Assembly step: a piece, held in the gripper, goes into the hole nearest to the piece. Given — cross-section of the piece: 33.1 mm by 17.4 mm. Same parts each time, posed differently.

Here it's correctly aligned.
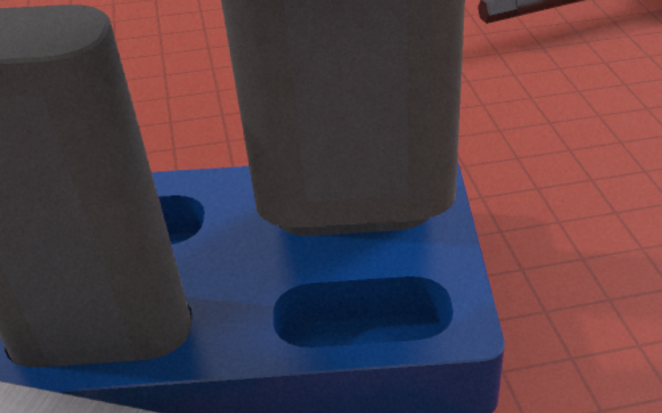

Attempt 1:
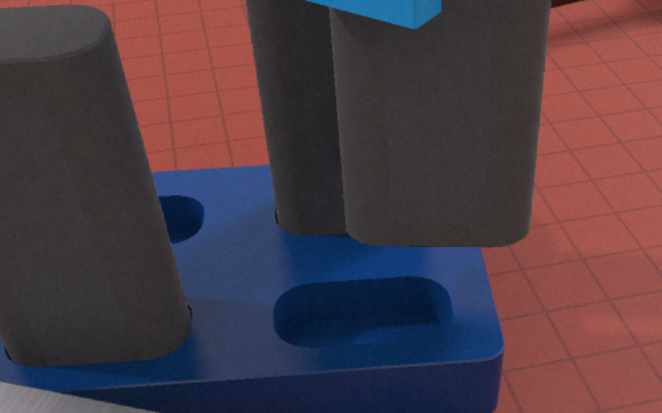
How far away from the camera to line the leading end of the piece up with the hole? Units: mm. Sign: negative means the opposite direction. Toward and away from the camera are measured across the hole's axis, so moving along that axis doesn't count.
-7
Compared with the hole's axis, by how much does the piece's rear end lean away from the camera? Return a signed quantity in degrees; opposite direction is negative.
6
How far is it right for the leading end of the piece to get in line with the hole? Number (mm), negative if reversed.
-14
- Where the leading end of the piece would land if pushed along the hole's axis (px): [435, 286]
